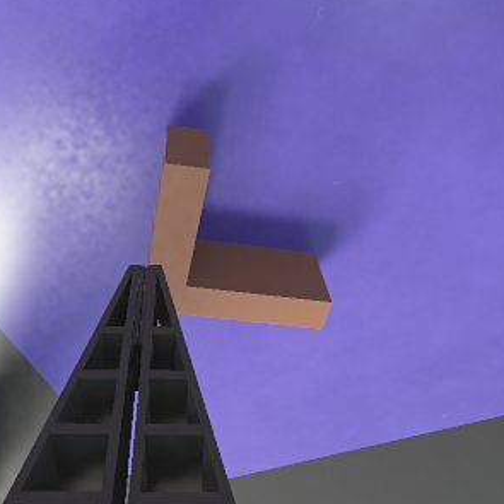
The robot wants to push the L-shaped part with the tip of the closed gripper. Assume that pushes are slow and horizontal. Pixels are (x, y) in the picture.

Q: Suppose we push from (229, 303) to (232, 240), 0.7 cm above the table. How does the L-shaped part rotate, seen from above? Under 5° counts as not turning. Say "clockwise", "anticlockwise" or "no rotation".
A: anticlockwise

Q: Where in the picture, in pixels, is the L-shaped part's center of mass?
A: (210, 249)

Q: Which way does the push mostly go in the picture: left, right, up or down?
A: up
